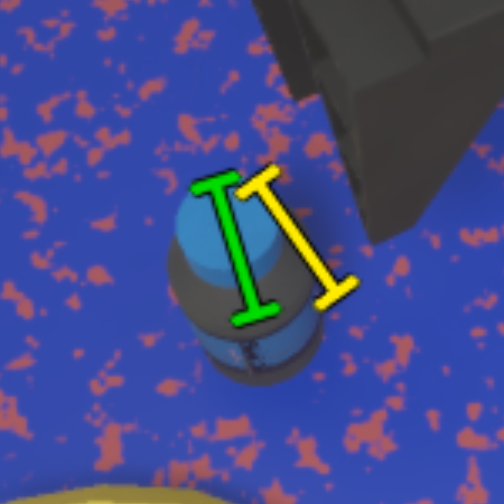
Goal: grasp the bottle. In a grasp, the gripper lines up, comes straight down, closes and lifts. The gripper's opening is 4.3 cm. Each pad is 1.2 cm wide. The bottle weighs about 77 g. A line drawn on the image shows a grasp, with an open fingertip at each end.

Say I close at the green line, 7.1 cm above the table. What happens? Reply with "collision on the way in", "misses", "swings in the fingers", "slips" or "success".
success
